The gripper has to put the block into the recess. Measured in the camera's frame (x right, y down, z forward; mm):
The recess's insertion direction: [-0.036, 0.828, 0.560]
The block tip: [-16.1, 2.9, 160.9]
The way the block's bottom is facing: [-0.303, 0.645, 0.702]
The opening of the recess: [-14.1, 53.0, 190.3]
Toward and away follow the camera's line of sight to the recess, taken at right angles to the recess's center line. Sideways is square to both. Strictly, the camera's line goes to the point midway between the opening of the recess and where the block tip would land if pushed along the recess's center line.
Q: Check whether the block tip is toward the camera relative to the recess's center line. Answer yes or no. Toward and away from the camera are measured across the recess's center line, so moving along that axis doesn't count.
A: no
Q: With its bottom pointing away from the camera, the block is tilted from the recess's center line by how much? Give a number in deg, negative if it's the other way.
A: 14.4
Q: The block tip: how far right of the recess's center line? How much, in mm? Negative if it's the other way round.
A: -3.7
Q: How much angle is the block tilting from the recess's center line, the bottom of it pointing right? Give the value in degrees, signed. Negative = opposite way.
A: -14.5
